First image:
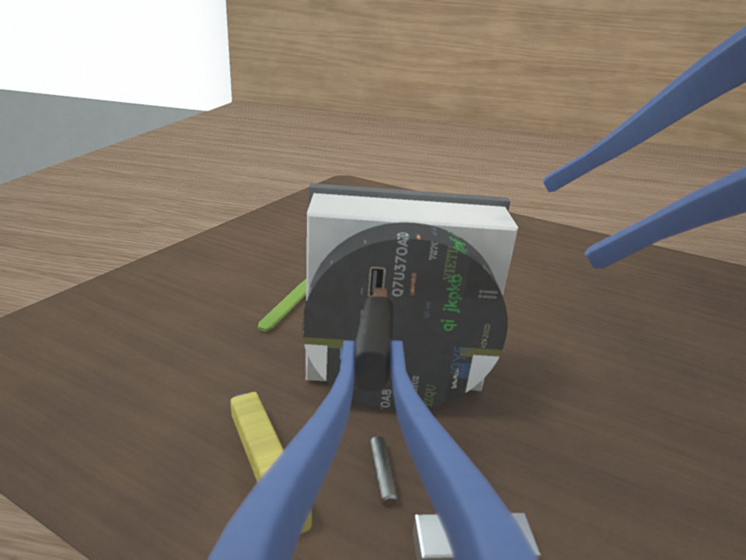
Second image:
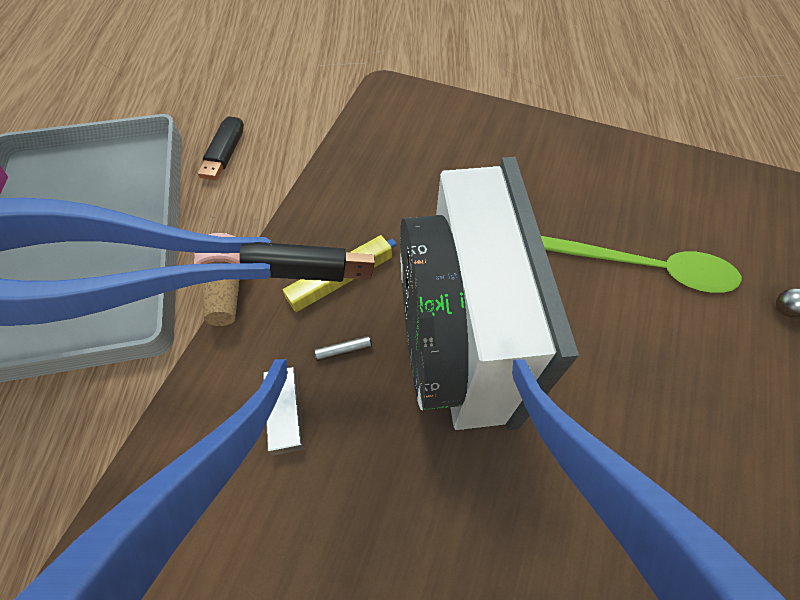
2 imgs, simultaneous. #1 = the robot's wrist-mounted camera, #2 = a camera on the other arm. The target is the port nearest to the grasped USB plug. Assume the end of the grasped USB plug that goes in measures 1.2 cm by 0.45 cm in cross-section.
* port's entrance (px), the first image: [376, 282]
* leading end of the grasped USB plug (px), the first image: [380, 303]
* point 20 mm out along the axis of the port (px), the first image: [376, 309]
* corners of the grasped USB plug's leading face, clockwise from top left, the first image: [374, 287], [386, 288], [386, 318], [374, 318]
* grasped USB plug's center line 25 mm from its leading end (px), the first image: [376, 330]
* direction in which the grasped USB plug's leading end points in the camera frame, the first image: [0.06, -0.30, 0.95]
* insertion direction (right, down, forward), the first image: [0.01, -0.47, 0.88]
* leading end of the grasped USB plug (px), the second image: [372, 267]
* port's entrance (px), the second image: [408, 260]
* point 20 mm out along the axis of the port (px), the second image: [361, 264]
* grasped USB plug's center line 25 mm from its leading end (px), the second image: [312, 263]
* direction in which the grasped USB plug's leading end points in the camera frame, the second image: [0.98, 0.05, 0.19]
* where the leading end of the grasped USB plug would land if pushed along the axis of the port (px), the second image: [408, 264]
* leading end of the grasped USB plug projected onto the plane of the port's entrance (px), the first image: [380, 283]
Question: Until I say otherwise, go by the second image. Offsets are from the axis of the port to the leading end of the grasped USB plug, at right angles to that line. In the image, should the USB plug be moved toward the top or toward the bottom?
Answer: Top
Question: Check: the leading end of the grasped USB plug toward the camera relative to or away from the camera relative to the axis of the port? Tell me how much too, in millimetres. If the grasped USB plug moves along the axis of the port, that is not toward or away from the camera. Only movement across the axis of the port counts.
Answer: 0.5 mm toward
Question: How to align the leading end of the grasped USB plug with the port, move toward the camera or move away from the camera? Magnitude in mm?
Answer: 0.5 mm away
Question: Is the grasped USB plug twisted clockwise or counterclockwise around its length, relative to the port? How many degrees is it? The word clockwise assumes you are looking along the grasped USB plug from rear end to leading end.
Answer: 4 degrees counterclockwise
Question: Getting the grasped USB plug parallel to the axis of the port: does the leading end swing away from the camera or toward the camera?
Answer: toward
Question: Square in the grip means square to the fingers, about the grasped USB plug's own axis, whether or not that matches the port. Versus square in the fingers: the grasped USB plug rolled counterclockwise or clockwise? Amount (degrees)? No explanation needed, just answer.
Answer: 0 degrees
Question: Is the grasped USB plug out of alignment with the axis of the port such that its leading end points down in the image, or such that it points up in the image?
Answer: down
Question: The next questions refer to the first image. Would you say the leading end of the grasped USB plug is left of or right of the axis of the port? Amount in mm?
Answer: 1.4 mm right
